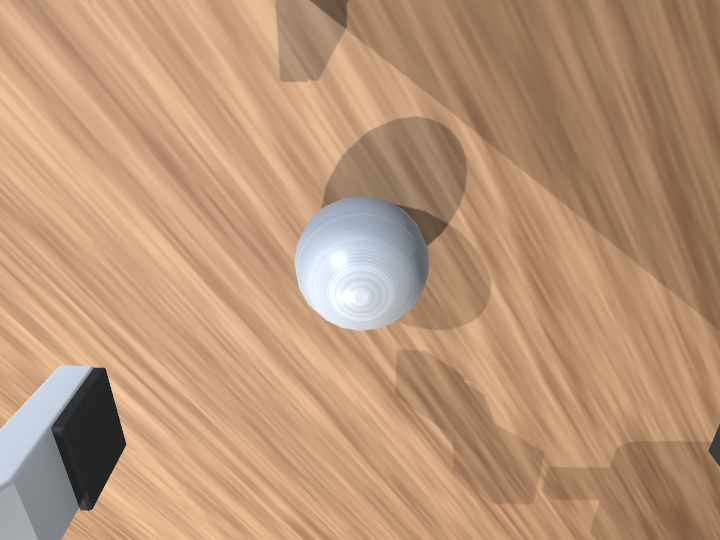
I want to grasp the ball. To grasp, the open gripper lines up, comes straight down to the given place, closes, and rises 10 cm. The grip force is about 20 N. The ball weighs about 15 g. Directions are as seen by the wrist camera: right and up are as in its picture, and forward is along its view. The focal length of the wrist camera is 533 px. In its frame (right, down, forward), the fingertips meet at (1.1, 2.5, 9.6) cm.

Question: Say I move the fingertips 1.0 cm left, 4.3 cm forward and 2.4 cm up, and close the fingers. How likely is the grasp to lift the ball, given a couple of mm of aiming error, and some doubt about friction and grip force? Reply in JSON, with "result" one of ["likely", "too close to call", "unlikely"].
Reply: {"result": "too close to call"}

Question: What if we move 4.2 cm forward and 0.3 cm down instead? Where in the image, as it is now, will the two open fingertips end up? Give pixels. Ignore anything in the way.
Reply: (191, 377) and (611, 381)

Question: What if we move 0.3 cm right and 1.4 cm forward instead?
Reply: (161, 389) and (688, 394)

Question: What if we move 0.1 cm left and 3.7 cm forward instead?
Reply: (178, 369) and (616, 373)

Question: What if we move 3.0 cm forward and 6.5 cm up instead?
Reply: (175, 100) and (634, 103)
